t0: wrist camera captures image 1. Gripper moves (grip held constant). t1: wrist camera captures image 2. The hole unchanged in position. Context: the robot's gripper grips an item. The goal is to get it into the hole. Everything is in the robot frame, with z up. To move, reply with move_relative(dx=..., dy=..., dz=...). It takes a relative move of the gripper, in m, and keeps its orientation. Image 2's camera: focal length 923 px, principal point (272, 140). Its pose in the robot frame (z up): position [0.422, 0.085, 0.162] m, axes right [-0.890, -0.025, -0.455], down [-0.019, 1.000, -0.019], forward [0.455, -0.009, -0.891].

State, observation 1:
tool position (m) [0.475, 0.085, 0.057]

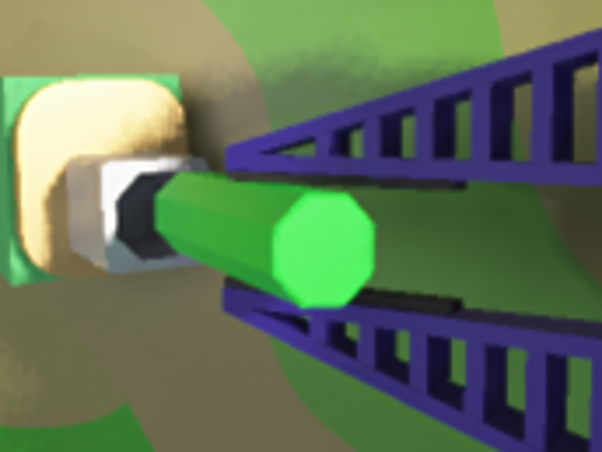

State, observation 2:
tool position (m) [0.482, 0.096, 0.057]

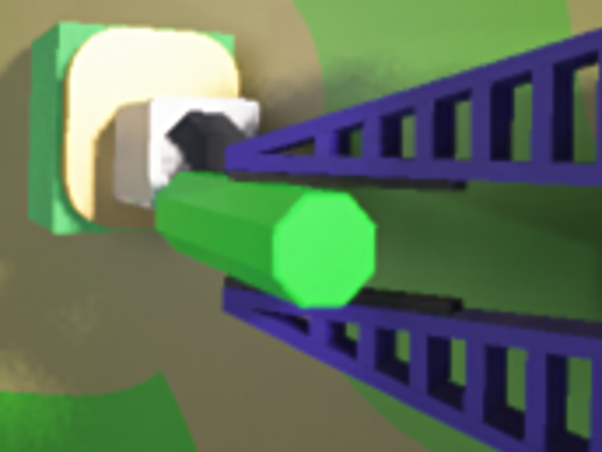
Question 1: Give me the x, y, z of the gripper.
[0.482, 0.096, 0.057]

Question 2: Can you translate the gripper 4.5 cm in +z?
move_relative(dx=0.000, dy=0.000, dz=0.045)

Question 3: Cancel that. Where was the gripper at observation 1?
[0.475, 0.085, 0.057]

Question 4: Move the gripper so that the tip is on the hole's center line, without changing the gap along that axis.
move_relative(dx=-0.001, dy=-0.009, dz=-0.001)
